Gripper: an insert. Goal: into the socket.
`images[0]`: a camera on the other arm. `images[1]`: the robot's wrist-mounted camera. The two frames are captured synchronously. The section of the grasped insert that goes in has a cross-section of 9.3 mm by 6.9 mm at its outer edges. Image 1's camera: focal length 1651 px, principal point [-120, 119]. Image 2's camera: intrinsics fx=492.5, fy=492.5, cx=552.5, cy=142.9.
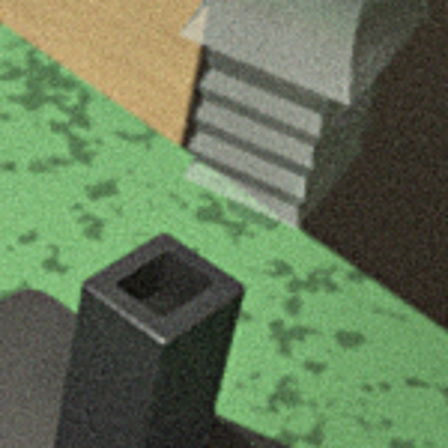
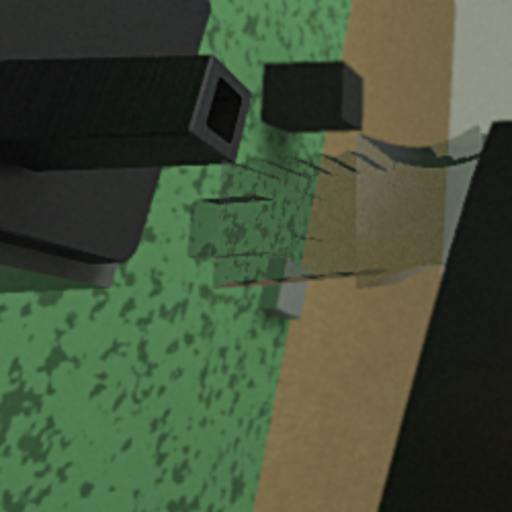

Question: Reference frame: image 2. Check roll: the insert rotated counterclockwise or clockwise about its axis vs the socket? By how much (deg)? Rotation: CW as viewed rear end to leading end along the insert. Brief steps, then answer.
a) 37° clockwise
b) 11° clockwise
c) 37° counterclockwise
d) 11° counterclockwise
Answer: Across its leading end, its midline runs from [200, 257] to [204, 203]
Matched to the socket, that would run from [197, 256] to [208, 205]
So it's rolled about 11° counterclockwise
Answer: d

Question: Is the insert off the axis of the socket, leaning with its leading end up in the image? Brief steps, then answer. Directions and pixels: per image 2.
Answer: Leading end at [202, 230]
30 mm back along its center line: [385, 214]
If it were straight, that would be at [385, 222]
The difference has a component of 7.3 px up in the image
At about 5.9 px/mm, that's 7.3 / 5.9 = 1.2 mm
Its rear end leans asin(1.2 / 30) = 2° that way, so its leading end points down in the image
Answer: no

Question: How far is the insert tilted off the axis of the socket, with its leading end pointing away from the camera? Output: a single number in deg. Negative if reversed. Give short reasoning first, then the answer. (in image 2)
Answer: If it were straight, the insert would be seen about 57° from end-on
It's seen about 58° from end-on
Its rear end leans 58 - 57 = 1° farther from the camera, so its leading end points closer to the camera
Answer: -1

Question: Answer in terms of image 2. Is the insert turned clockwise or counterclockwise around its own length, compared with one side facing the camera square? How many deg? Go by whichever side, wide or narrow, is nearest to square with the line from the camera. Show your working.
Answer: Across its leading end, its midline runs from [200, 257] to [204, 203]
Square to the camera, that would run from [202, 257] to [202, 203]
So it's rolled about 7° clockwise
Answer: clockwise, 7°

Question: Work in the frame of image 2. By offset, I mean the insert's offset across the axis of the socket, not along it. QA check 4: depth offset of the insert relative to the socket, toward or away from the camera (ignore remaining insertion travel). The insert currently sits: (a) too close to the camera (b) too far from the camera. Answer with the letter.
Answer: a

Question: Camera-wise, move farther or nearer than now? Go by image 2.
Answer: Farther
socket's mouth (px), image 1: [164, 283]
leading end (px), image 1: [264, 204]
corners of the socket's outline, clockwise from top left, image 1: [112, 283], [167, 249], [216, 282], [162, 319]
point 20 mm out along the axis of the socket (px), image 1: [192, 154]
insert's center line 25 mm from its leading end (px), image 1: [300, 49]
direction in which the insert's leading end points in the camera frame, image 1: [-0.03, 0.78, 0.62]
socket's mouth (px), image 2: [225, 110]
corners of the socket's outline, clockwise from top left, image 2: [219, 75], [243, 97], [231, 145], [205, 125]
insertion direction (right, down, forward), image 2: [-1.00, 0.04, -0.05]
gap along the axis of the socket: 0.3 mm
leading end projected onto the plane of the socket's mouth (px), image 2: [200, 230]
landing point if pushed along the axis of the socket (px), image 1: [263, 206]

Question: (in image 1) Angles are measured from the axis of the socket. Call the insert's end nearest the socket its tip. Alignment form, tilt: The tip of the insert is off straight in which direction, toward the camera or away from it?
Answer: The tip is off straight by 2° away from the camera.

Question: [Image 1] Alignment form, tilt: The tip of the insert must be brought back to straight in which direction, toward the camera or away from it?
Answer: The tip must be brought back 2° toward the camera.
